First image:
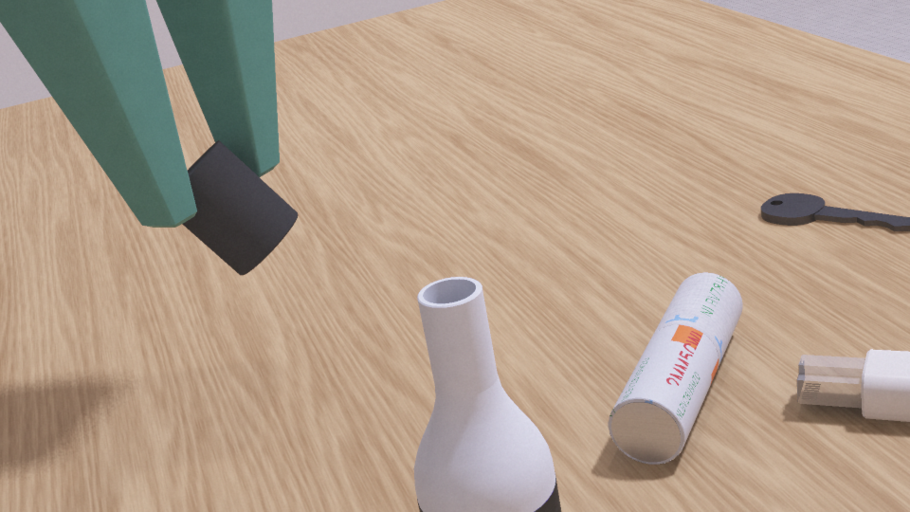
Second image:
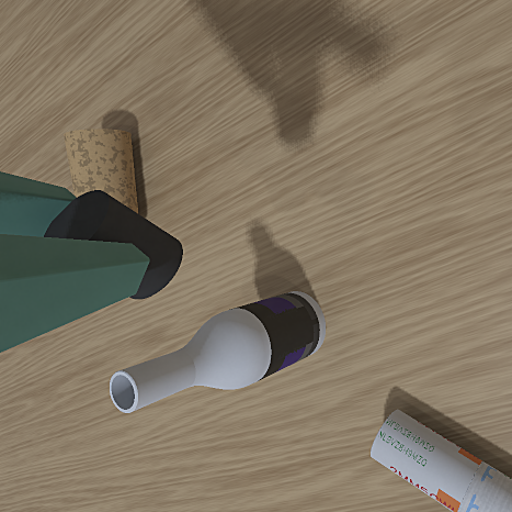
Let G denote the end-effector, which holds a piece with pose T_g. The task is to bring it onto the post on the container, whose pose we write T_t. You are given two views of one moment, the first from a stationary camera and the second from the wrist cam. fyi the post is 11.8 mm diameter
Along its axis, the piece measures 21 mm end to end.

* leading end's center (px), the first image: (269, 244)
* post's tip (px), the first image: (449, 291)
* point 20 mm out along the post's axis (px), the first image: (430, 188)
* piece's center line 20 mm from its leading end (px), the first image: (193, 175)
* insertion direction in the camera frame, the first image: [0.17, 0.90, 0.40]
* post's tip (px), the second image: (122, 392)
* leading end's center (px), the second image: (154, 267)
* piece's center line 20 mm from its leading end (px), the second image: (79, 225)
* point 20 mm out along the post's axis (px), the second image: (39, 424)
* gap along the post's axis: 5 mm
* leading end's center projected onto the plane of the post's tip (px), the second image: (172, 264)
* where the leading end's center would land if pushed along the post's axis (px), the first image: (275, 266)
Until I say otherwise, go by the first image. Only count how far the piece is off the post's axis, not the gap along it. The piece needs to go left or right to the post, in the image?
Right
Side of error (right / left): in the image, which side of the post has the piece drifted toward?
Left
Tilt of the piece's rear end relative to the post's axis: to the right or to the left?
left
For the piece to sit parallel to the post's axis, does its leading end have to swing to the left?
yes
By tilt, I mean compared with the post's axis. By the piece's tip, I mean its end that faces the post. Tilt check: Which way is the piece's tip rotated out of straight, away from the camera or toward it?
The tip is rotated 8° toward the camera.
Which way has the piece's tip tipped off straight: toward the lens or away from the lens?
Toward the lens, by 8°.
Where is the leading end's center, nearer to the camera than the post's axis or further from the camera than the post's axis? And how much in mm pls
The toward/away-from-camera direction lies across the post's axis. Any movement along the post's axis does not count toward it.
further, 29 mm
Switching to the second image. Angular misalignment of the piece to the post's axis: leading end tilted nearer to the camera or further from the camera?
further
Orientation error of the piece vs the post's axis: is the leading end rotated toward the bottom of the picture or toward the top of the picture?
down
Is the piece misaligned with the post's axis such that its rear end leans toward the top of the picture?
yes
